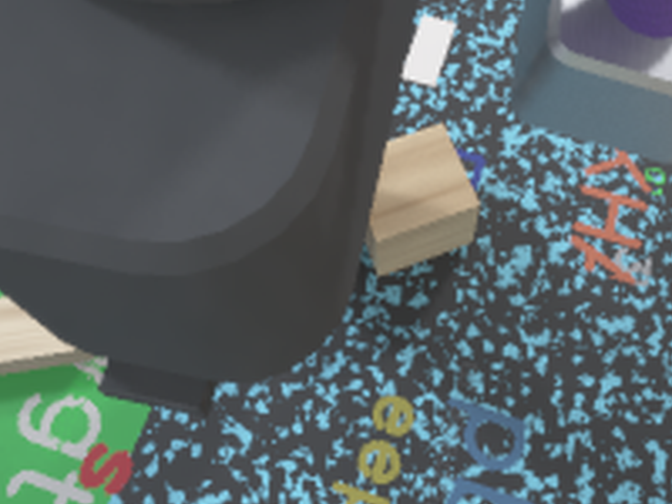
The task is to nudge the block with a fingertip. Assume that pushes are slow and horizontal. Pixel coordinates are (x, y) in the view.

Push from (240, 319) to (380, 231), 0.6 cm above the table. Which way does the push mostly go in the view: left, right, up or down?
right

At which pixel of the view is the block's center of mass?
(410, 200)

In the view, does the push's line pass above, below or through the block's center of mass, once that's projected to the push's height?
Through it

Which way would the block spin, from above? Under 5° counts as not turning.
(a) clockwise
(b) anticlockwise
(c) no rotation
c
